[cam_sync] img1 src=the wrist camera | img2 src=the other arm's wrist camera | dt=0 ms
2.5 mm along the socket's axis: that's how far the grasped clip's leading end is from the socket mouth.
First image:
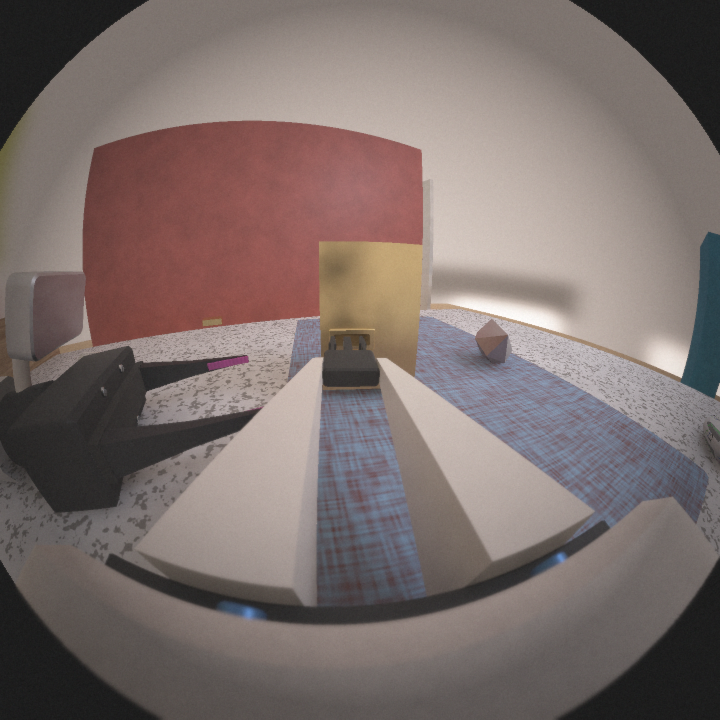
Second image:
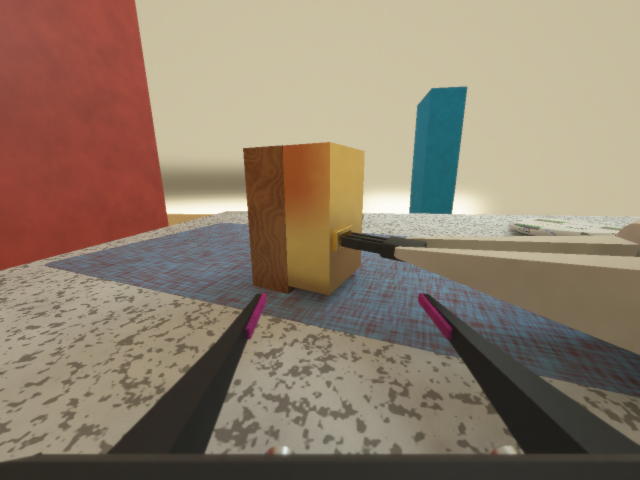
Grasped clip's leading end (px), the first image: (346, 341)
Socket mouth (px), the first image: (352, 340)
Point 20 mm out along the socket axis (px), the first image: (354, 349)
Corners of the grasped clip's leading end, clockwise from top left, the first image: (330, 335), (362, 336), (362, 346), (330, 345)
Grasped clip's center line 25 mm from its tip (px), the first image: (348, 356)
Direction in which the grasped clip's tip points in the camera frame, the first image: [-0.08, -0.38, 0.92]
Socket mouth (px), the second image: (345, 237)
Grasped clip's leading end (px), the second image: (346, 239)
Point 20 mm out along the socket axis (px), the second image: (373, 240)
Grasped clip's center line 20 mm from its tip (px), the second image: (375, 244)
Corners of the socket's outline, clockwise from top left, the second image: (338, 235), (351, 229), (351, 239), (338, 246)
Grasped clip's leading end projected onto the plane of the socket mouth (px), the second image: (343, 238)
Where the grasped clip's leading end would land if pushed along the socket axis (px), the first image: (346, 339)
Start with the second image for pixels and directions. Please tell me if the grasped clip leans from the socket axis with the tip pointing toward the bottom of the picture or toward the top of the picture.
Up
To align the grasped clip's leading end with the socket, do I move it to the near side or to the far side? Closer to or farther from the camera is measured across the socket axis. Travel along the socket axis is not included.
Far side
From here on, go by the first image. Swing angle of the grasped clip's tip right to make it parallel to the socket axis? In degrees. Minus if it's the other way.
-1
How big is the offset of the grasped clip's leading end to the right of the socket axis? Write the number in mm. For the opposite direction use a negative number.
-3.4
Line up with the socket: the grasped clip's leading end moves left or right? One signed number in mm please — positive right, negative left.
3.4
